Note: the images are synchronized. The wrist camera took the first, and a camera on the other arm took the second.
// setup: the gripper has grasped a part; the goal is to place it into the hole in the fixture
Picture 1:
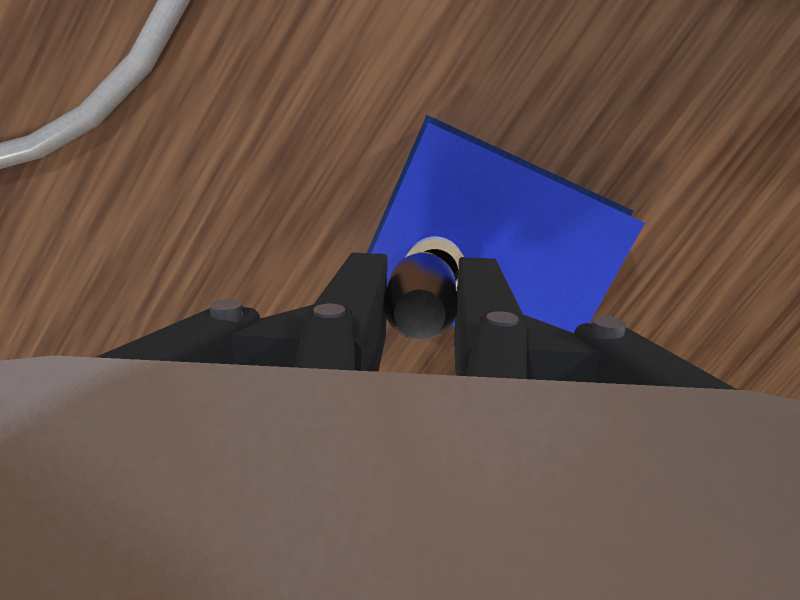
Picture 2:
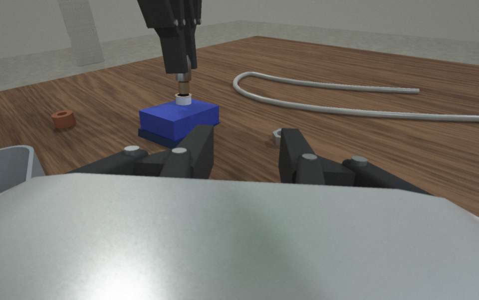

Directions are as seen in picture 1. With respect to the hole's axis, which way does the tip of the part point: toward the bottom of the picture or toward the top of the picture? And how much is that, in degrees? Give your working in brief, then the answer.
Tip at (423, 272)
30 mm back along its center line: (420, 304)
If it were straight, that would be at (419, 305)
The difference has a component of 0.9 px toward the top of the picture
At about 4.82 px/mm, that's 0.9 / 4.82 = 0.2 mm
Its tail end leans asin(0.2 / 30) = 0° that way
=> 0°

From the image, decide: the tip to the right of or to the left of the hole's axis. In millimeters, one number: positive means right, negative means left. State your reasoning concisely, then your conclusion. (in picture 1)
Tip at (423, 272), hole at (434, 272)
Gap along the axis ≈ 0.2 mm
Pushed straight in, it lands at (423, 272)
Its miss has a component of 11.1 px left
Scale that way ≈ 4.07 px/mm
Offset = 11.1 / 4.07 = 2.7 mm
=> -2.7

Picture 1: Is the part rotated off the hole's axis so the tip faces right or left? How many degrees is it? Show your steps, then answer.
Tip at (423, 272)
30 mm back along its center line: (420, 304)
If it were straight, that would be at (419, 305)
The difference has a component of 0.9 px right
At about 5.0 px/mm, that's 0.9 / 5.0 = 0.2 mm
Its tail end leans asin(0.2 / 30) = 0° that way
=> 0°
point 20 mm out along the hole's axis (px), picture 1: (433, 292)
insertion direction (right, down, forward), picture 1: [0.05, -0.27, 0.96]
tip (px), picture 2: (184, 94)
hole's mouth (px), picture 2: (183, 94)
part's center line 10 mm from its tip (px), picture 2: (183, 83)
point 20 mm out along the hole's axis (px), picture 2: (182, 74)
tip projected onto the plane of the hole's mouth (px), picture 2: (184, 94)
